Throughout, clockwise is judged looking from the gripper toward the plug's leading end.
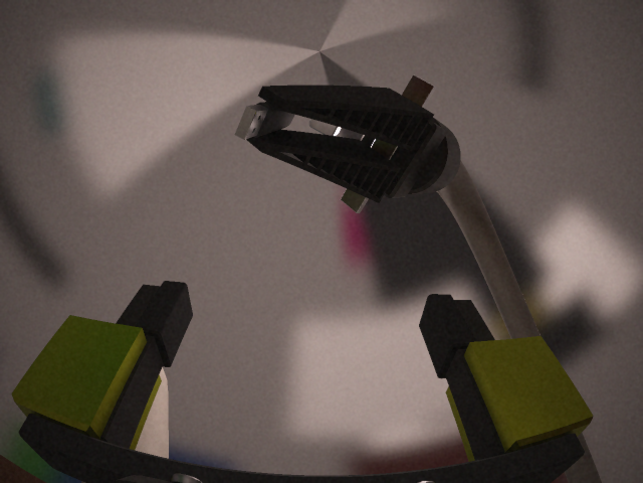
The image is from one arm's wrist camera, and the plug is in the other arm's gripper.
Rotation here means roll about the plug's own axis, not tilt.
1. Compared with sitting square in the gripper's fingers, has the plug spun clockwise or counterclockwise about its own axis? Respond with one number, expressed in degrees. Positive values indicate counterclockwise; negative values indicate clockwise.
0
